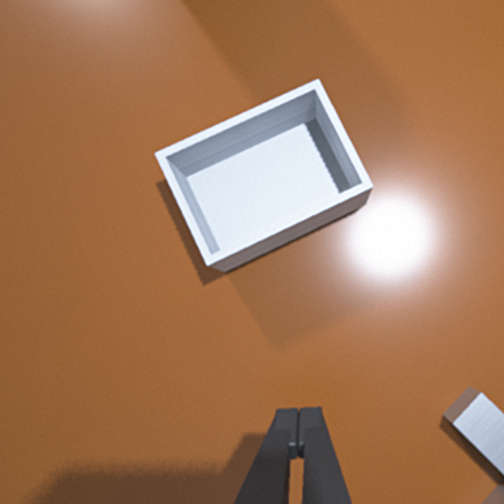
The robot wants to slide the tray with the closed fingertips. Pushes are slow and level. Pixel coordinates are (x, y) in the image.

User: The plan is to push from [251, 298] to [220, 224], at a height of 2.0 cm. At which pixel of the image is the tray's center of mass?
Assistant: [269, 183]

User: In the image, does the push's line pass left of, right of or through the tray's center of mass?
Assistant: Left of it

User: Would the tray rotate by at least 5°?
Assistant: Yes.
